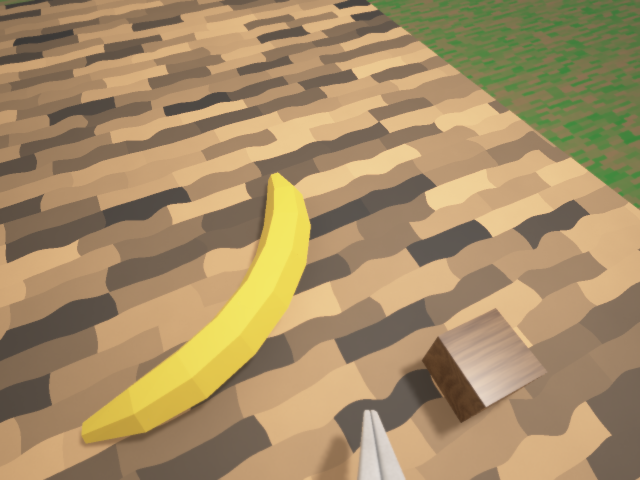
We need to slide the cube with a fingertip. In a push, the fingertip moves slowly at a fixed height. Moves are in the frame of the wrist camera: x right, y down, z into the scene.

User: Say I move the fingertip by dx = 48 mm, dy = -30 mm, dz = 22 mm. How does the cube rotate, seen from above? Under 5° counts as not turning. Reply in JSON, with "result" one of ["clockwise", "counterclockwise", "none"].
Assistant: {"result": "clockwise"}

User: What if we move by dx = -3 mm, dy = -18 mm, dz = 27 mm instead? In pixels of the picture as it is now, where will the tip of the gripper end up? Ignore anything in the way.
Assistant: (355, 352)

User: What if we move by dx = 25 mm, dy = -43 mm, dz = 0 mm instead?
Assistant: (431, 310)
